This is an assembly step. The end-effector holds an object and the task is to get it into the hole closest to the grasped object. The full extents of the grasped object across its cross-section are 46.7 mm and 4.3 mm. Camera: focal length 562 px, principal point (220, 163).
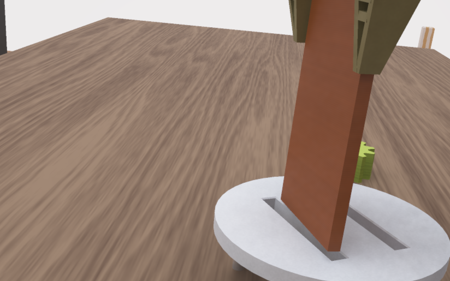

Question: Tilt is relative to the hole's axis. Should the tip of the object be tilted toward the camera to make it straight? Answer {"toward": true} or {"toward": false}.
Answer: {"toward": false}
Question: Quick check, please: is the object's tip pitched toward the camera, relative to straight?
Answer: Yes
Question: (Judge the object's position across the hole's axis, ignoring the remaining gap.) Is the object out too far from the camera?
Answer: No
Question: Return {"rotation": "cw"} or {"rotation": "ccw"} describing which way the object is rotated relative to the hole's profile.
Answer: {"rotation": "cw"}
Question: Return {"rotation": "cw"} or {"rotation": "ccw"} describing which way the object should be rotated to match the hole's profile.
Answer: {"rotation": "ccw"}
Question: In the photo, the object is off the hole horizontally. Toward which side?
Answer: The right side
